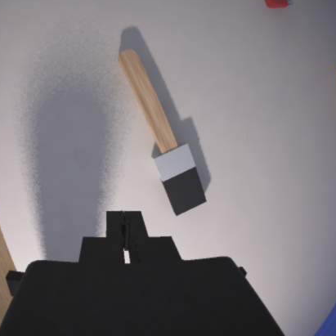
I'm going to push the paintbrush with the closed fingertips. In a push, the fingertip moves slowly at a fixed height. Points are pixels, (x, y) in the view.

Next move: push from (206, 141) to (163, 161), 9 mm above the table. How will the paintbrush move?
It slides, and turns clockwise by about 25° (seen from above).
